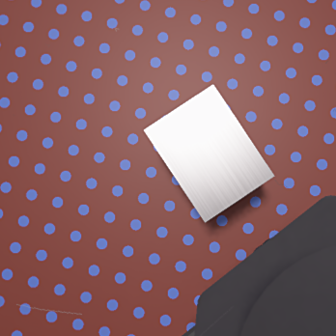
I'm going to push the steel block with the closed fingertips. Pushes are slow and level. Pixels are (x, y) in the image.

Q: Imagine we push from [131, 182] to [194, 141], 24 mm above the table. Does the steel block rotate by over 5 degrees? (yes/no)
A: yes
